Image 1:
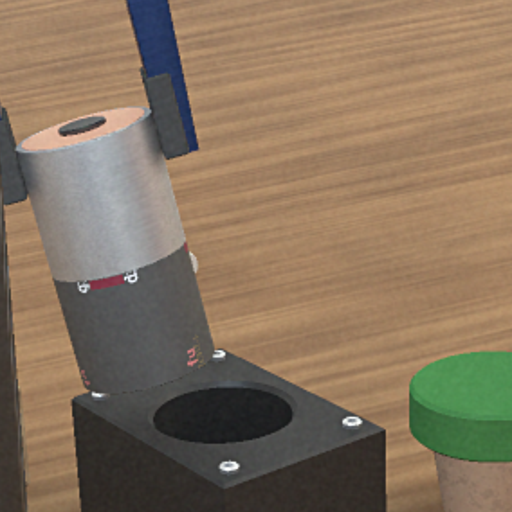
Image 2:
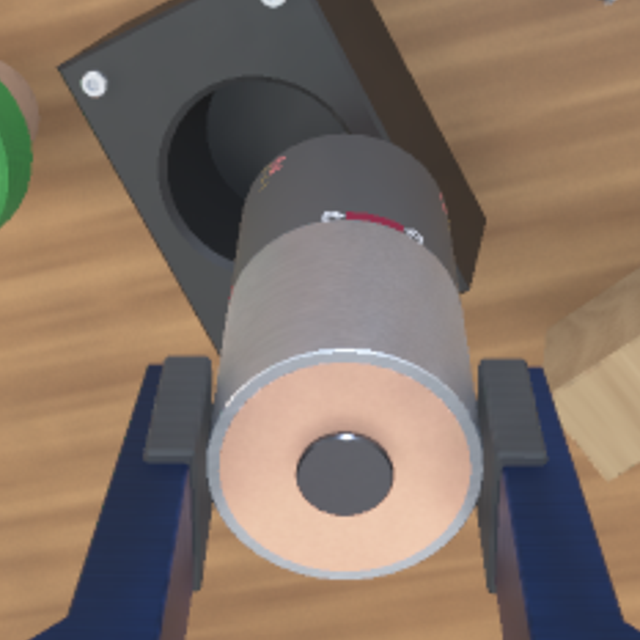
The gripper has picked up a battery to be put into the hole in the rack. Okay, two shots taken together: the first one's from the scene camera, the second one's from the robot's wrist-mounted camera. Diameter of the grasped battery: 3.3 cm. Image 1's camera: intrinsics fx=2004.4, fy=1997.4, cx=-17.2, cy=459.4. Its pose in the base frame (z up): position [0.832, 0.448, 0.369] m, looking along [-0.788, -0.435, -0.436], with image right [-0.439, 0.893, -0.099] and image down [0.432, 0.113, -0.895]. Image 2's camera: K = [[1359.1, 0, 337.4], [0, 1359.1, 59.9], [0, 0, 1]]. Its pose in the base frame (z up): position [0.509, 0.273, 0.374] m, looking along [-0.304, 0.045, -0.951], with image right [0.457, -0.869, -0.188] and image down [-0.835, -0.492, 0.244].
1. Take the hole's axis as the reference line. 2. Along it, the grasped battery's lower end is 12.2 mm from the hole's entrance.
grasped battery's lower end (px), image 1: x=149, y=368
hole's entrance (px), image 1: x=222, y=411
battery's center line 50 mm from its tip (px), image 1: x=95, y=173
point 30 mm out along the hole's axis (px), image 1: x=216, y=297
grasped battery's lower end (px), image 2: x=344, y=227
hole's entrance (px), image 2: x=260, y=179
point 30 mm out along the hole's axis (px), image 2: x=211, y=244
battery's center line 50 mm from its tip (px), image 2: x=344, y=414
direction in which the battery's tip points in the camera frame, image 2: [0.00, -0.36, 0.93]
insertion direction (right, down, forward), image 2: [0.19, -0.24, 0.95]
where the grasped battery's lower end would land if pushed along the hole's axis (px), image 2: x=358, y=201
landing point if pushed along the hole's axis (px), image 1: x=152, y=413
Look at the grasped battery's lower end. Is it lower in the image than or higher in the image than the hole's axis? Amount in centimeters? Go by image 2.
lower, 0.28 cm
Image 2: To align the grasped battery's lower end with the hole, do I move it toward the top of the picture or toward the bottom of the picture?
up
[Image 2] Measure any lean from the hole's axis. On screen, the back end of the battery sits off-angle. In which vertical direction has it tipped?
Down
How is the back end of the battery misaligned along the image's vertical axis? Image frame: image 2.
Tilted down
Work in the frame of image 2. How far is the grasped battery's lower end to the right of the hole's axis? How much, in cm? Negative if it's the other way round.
1.69
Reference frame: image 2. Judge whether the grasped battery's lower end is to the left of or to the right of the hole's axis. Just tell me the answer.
right
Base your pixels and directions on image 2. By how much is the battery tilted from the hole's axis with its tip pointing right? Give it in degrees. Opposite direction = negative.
-10.5
